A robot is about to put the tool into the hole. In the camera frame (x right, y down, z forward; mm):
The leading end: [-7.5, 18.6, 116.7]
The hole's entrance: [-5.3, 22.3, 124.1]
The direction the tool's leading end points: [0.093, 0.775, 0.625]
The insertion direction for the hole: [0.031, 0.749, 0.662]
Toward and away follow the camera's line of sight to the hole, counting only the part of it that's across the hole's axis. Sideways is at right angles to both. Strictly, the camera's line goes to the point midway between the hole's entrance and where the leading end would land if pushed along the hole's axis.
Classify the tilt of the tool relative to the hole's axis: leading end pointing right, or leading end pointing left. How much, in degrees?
Right, 3°
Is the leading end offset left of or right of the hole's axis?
Left
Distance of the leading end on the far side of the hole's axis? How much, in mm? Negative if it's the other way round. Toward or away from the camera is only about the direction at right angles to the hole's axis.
-2.8
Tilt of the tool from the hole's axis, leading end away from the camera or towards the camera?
Towards
